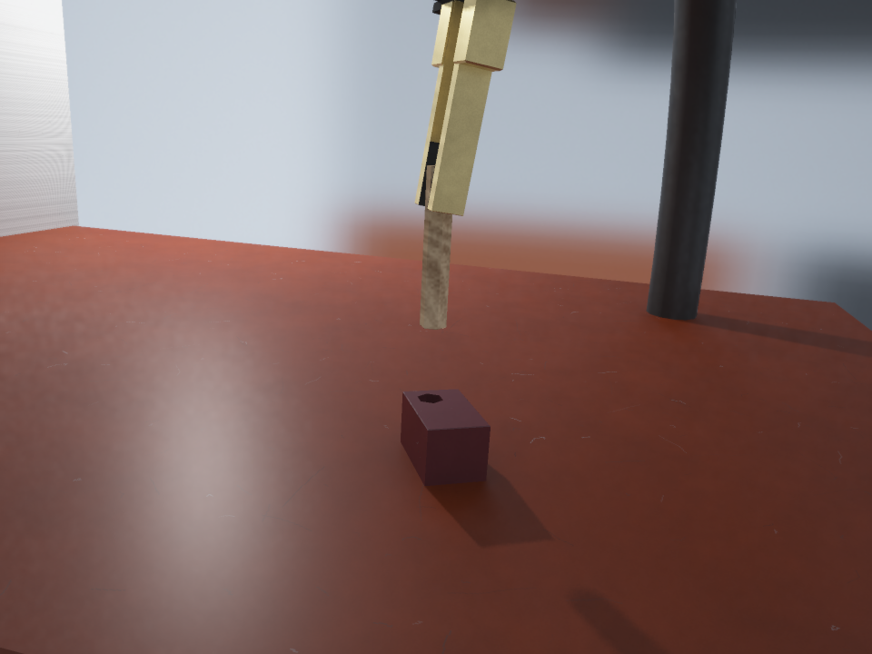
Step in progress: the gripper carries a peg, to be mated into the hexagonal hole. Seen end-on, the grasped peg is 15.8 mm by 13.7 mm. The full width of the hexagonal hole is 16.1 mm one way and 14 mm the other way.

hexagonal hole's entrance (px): (430, 398)
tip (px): (432, 326)
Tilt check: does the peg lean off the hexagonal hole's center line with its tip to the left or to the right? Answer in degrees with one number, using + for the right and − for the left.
0
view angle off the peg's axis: 75°
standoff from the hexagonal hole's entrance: 44.8 mm
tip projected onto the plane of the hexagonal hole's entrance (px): (428, 398)
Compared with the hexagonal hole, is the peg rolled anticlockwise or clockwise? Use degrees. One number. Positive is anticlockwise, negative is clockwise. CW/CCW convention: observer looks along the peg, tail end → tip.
+3
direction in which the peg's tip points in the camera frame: [-0.05, 0.96, 0.27]
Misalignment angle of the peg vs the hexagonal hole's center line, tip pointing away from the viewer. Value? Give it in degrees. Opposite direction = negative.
0
